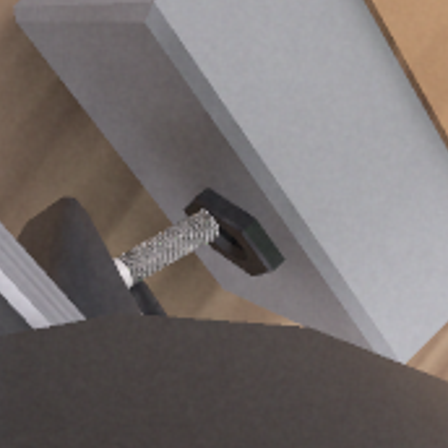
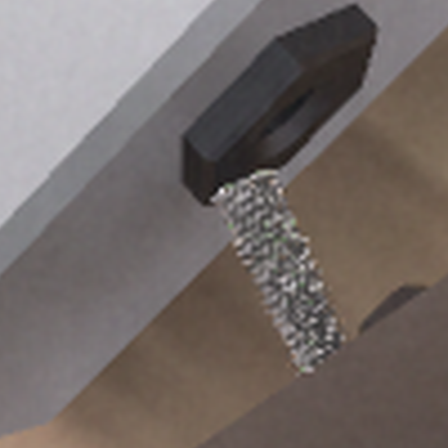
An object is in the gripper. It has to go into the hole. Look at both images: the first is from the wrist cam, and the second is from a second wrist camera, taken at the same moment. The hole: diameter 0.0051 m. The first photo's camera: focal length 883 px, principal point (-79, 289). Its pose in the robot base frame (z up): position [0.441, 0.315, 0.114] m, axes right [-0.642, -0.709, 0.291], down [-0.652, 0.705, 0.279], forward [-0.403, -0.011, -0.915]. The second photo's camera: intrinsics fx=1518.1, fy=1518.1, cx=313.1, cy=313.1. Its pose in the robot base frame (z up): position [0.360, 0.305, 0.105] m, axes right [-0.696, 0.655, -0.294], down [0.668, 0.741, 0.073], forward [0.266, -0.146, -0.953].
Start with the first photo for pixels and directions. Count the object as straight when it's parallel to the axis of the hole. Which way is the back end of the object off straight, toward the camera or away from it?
Toward the camera, by 10°.

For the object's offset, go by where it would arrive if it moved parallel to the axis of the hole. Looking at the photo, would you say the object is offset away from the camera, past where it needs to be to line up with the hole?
No

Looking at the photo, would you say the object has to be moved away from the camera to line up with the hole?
Yes

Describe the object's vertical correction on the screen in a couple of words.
Move it down

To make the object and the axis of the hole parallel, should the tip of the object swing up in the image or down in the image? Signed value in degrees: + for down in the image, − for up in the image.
-14

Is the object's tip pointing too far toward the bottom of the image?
Yes
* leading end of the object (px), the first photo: (209, 223)
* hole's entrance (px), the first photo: (225, 240)
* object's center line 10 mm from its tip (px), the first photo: (140, 262)
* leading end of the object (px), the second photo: (243, 182)
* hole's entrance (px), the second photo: (292, 123)
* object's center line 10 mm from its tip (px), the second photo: (316, 342)
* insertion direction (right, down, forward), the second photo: [-0.66, -0.74, 0.15]
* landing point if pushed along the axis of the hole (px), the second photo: (235, 173)
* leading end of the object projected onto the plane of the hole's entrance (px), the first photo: (213, 219)

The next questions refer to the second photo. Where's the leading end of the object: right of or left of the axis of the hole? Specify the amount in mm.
left, 4 mm
